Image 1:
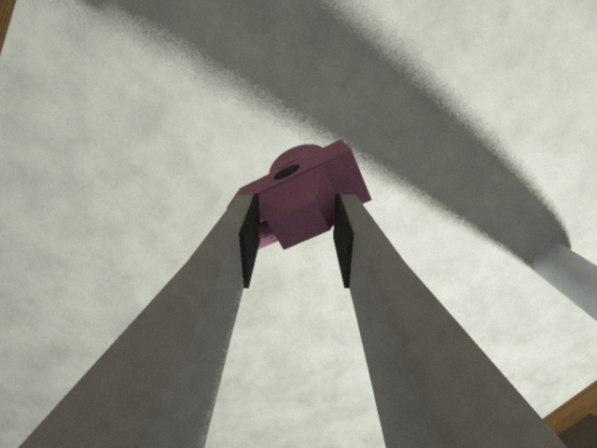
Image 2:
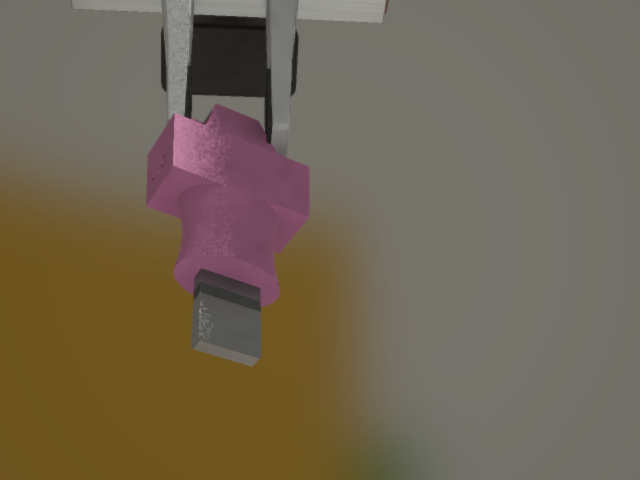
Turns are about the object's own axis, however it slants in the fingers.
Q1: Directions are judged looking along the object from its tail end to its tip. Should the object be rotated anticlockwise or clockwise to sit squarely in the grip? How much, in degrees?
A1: 26 deg clockwise
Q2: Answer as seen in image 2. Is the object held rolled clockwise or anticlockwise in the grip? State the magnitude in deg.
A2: 26 deg clockwise
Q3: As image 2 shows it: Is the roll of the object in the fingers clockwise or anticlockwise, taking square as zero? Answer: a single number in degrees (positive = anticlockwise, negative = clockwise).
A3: -26
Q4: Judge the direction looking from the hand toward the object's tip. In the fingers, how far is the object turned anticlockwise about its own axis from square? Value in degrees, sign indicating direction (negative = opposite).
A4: +26
